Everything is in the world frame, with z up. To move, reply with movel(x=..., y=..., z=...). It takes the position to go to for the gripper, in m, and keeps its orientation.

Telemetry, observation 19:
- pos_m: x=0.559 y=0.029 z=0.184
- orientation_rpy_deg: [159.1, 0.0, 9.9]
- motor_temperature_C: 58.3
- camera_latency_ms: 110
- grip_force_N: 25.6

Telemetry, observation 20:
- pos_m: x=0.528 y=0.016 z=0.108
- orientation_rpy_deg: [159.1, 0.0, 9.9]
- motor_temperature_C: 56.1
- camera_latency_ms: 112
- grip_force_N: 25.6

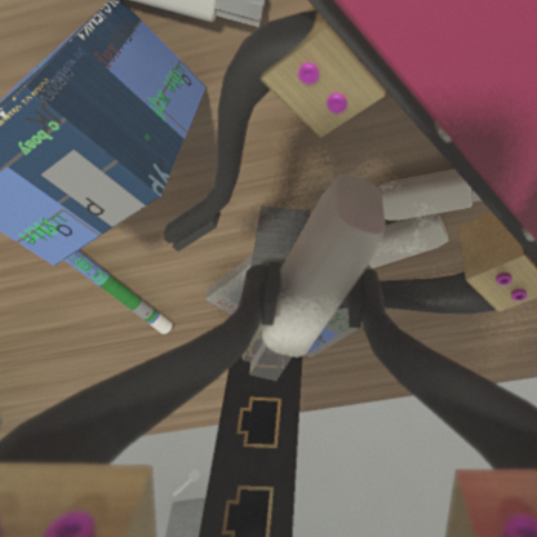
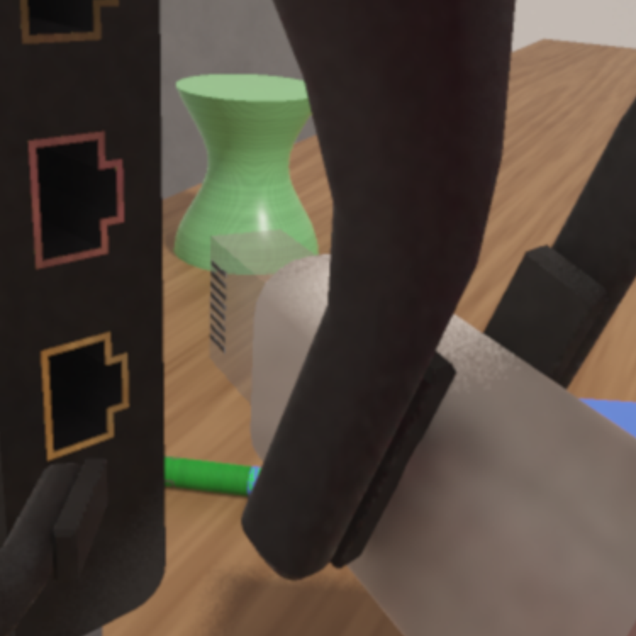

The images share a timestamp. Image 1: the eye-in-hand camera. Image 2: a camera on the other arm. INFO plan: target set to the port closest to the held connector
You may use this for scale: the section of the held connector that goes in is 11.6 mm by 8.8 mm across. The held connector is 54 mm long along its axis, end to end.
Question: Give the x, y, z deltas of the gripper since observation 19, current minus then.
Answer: x=-0.031 y=-0.013 z=-0.076
